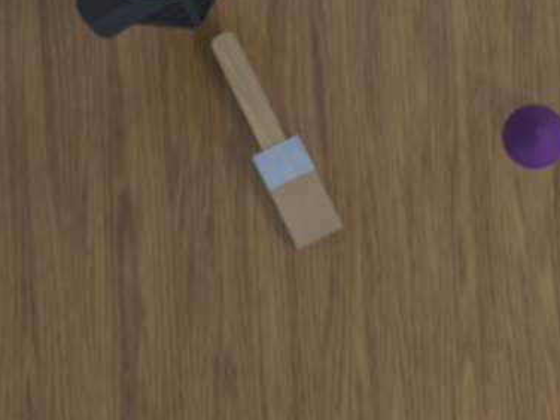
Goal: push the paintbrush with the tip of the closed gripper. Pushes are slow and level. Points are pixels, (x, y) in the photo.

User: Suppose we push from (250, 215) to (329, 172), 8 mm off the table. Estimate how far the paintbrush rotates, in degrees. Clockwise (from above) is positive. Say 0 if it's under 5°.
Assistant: -30
